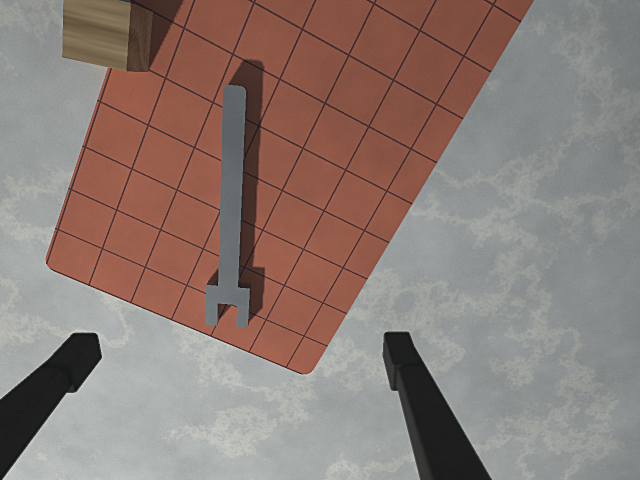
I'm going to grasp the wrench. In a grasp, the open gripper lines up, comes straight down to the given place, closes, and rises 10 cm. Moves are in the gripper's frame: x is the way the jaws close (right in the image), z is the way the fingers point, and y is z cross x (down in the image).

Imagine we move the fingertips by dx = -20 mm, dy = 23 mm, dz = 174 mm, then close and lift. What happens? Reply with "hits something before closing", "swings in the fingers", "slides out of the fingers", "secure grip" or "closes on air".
secure grip
